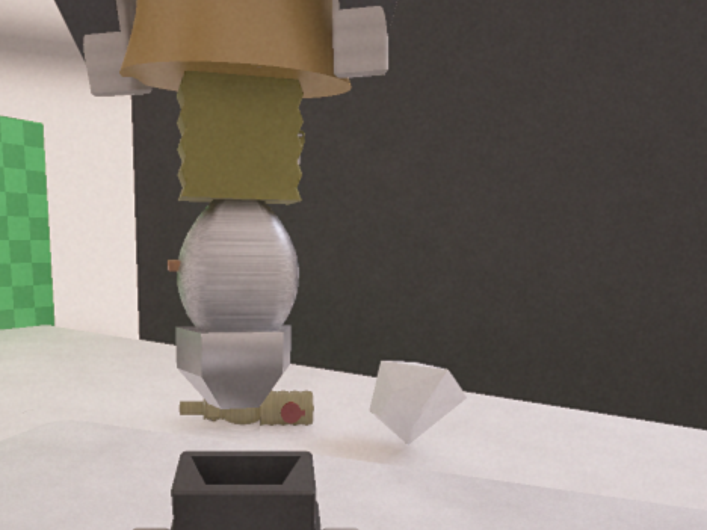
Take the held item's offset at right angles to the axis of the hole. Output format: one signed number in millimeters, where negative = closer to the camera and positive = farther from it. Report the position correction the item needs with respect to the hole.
3.3
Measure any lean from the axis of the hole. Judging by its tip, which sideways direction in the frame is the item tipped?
Left
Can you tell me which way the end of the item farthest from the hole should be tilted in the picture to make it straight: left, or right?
Left
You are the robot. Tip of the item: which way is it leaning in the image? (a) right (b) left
b
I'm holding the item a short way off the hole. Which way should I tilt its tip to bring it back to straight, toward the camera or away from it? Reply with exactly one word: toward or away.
away
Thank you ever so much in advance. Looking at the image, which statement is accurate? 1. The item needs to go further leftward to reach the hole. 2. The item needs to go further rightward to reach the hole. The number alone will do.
2
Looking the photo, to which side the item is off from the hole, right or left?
Left
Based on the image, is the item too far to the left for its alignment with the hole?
Yes
